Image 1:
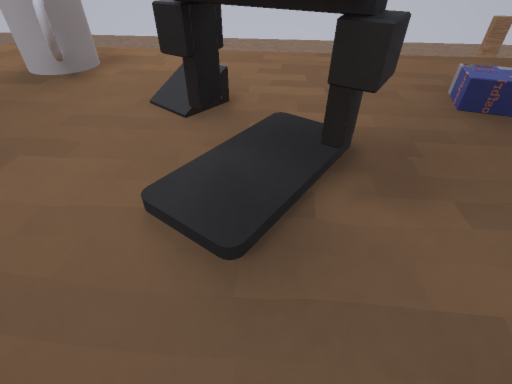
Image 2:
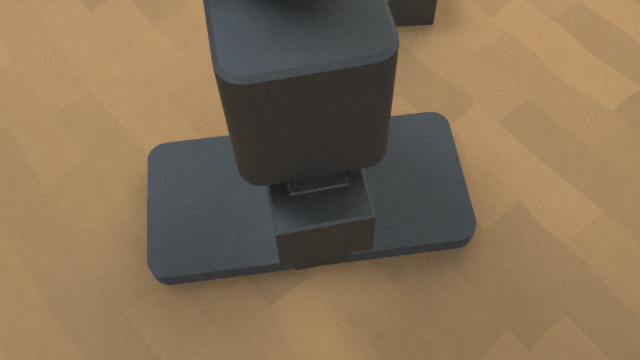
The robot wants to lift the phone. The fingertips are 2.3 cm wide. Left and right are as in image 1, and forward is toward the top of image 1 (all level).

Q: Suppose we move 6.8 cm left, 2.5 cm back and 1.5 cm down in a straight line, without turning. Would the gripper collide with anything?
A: No.
